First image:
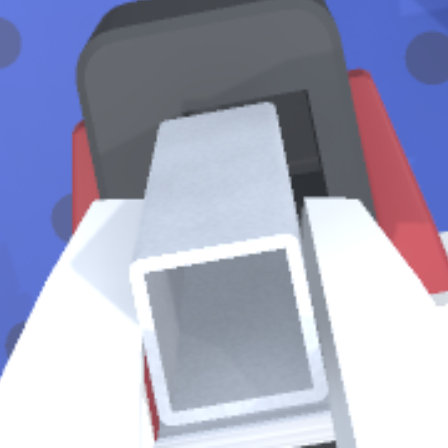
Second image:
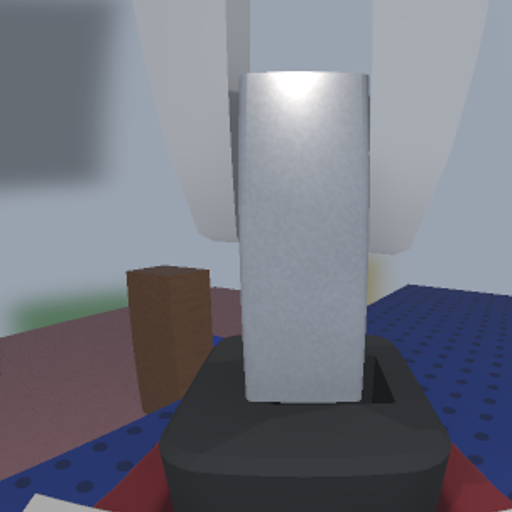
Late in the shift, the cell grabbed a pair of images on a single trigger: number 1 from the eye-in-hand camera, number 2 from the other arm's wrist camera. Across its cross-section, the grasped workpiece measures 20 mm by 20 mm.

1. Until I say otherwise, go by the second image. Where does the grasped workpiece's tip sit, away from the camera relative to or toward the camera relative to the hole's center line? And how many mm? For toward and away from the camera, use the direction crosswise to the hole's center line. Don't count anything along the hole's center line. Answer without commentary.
0 mm
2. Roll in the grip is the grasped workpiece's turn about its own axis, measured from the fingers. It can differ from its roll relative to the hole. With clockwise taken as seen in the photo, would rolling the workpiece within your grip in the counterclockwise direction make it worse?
Yes
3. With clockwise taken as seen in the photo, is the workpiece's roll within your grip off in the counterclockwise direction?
Yes
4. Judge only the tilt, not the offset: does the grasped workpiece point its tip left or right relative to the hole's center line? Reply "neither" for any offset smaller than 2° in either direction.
neither
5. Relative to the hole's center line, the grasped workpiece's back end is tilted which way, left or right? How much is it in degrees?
Right, 0.1°
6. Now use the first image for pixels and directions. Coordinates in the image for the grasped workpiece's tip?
[227, 169]
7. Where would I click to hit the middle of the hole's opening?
[256, 162]
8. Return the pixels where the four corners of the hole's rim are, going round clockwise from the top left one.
[182, 112], [307, 89], [331, 212], [207, 234]
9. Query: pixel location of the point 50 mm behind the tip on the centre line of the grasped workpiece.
[228, 318]
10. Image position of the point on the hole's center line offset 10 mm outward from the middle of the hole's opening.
[258, 184]
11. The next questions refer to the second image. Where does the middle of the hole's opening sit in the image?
[330, 377]
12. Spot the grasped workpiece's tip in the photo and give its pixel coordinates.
[303, 376]
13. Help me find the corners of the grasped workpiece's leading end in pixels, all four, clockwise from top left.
[258, 356], [349, 356], [362, 401], [245, 401]
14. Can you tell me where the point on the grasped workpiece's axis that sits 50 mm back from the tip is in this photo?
[304, 104]
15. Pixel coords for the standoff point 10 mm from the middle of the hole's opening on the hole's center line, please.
[331, 328]
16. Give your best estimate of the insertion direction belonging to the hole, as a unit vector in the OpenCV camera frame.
[0.00, 0.97, 0.24]
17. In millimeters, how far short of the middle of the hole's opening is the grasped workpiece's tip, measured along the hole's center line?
0 mm
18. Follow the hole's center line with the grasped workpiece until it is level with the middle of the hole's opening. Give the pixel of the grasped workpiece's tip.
[303, 377]
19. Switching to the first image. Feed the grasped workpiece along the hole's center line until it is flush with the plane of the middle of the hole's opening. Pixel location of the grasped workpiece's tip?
[227, 169]
